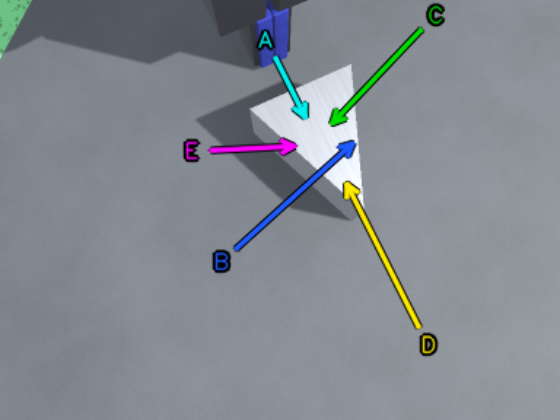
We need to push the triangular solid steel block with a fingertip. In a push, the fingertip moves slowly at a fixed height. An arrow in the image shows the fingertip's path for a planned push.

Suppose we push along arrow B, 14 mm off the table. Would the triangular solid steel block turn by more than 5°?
Yes.
